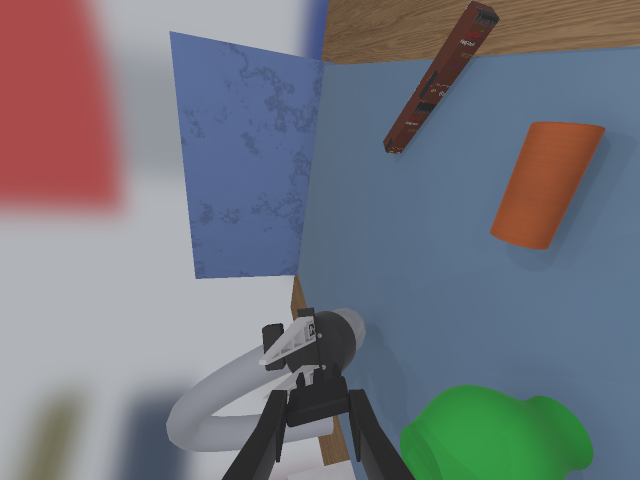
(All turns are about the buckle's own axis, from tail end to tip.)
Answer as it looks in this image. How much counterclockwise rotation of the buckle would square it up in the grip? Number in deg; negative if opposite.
-15
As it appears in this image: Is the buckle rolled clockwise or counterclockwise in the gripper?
counterclockwise
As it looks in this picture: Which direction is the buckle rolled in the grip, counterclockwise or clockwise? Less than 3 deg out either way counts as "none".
counterclockwise
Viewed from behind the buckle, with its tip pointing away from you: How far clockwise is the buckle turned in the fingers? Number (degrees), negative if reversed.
-15
